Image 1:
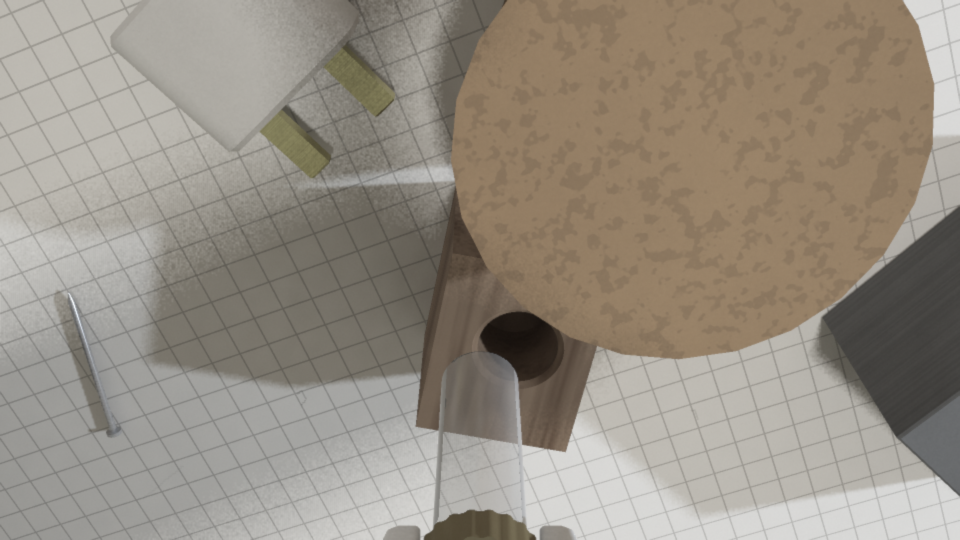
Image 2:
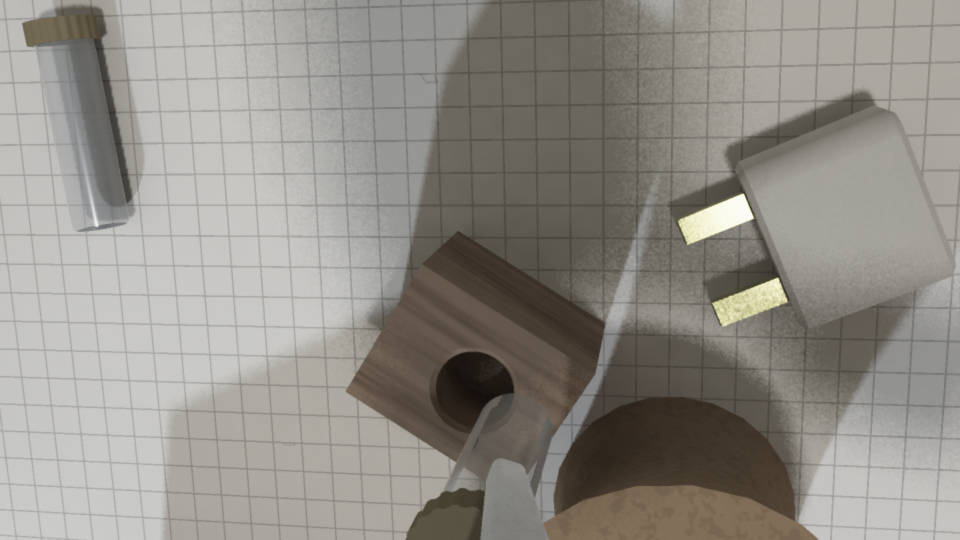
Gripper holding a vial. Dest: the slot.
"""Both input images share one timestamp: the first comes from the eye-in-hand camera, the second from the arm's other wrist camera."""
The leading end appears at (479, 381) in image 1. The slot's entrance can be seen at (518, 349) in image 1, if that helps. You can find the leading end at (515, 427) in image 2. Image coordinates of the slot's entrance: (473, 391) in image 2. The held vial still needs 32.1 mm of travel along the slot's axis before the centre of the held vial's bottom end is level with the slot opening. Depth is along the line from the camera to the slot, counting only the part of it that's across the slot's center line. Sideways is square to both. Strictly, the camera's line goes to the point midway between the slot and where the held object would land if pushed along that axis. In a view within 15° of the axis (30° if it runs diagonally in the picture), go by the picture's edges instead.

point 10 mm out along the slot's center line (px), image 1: (519, 373)
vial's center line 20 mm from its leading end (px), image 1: (479, 442)
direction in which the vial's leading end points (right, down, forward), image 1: [0.00, -0.44, 0.90]
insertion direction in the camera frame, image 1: [0.00, -0.44, 0.90]
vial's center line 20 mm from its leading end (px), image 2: (499, 468)
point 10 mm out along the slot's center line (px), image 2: (465, 406)
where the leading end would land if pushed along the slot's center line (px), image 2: (534, 377)
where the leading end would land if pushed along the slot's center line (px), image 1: (479, 303)
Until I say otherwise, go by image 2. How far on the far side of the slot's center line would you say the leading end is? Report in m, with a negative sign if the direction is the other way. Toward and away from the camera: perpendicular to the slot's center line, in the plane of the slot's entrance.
-0.009
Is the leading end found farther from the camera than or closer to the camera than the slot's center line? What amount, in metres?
0.009 m closer
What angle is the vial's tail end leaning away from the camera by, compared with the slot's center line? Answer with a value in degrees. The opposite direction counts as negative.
0
